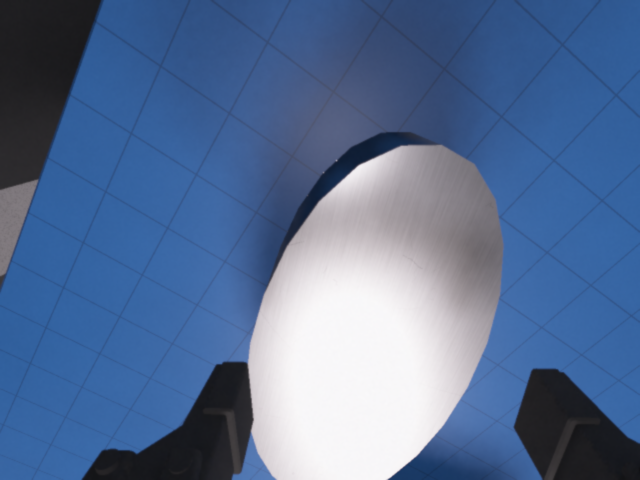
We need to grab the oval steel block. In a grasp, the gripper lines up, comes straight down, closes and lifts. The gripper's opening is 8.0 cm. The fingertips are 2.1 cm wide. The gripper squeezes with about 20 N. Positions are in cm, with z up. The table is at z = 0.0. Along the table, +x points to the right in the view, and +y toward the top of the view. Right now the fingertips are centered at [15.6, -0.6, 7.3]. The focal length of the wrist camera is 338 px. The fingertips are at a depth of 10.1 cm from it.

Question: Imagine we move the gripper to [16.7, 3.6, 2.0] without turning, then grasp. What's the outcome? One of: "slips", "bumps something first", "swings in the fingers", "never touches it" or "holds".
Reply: bumps something first

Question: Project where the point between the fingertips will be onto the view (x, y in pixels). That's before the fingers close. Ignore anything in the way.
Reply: [399, 206]

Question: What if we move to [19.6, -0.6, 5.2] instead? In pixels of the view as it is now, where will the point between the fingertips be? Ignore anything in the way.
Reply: [489, 348]

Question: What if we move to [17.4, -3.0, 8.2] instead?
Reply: [441, 478]

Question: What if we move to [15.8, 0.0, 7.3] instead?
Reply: [394, 378]

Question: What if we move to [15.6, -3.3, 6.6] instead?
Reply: [376, 435]

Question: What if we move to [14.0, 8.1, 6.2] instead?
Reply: [336, 70]

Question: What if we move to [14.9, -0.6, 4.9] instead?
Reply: [354, 340]

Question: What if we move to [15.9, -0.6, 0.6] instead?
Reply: [370, 282]
